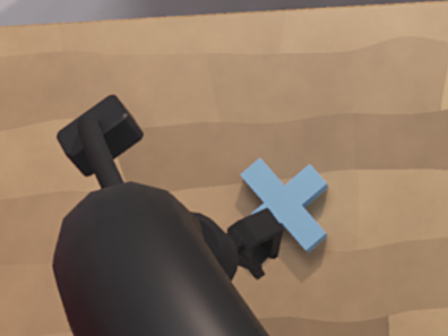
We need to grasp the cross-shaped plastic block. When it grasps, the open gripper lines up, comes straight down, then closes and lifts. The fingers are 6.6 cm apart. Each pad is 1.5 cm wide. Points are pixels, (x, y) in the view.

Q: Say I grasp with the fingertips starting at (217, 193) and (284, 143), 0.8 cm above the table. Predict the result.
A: It's held firmly, and lifts cleanly.
